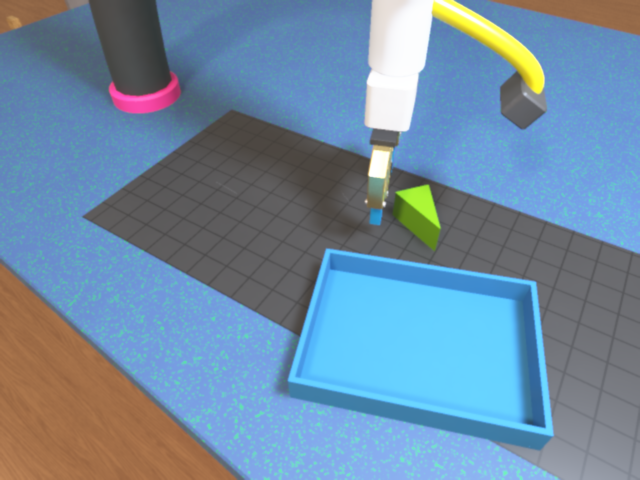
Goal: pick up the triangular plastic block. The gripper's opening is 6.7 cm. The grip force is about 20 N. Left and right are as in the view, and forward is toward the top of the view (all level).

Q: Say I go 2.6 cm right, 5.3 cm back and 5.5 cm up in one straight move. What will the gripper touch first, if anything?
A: Nothing
